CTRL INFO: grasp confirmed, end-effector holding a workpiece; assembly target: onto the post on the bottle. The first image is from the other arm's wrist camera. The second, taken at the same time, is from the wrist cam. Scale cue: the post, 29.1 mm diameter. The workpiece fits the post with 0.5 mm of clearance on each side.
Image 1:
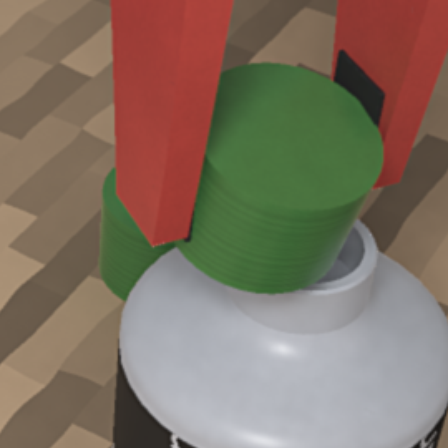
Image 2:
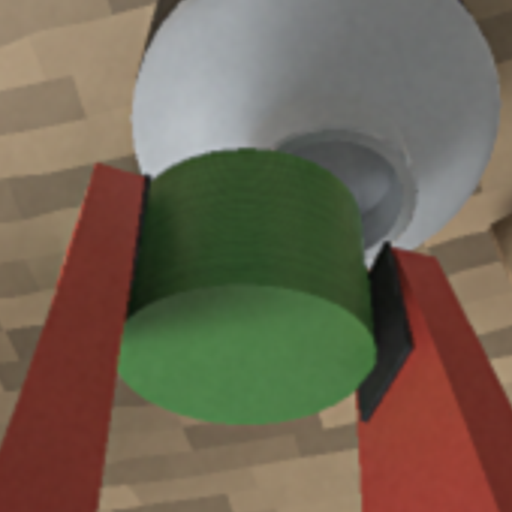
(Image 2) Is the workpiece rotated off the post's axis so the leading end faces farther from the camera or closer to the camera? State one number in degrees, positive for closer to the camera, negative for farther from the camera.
13
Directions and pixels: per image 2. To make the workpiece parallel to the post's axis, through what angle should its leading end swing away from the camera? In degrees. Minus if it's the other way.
13
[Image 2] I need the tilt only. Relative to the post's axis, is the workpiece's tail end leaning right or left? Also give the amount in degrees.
2 degrees left
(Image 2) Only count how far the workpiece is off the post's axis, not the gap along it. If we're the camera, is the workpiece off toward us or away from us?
toward us
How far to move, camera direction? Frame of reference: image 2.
4.1 mm away from the camera.
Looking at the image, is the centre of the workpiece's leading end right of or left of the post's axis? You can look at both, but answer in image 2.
left
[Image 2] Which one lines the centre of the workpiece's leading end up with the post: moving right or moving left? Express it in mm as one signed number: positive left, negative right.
-13.4
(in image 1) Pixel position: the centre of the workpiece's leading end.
(252, 220)
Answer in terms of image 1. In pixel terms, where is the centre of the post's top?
(304, 242)
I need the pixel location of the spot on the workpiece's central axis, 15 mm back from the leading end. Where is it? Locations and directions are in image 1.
(274, 168)
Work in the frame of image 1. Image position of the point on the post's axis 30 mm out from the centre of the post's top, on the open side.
(325, 119)
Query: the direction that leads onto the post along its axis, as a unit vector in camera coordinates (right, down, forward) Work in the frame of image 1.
[-0.04, 0.72, 0.69]
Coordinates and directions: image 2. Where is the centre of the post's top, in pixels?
(330, 203)
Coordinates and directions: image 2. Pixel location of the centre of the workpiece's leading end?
(246, 228)
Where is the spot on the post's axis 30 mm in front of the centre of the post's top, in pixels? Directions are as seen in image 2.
(348, 321)
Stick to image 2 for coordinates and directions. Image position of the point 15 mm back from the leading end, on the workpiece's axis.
(245, 307)
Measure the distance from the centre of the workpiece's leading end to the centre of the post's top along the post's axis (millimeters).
11.2
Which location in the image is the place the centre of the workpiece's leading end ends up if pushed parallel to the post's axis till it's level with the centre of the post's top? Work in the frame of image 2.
(246, 189)
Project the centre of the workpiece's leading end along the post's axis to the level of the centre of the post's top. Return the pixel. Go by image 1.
(245, 265)
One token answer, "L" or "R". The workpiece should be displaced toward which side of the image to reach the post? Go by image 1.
R
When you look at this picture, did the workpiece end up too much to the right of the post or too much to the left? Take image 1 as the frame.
left
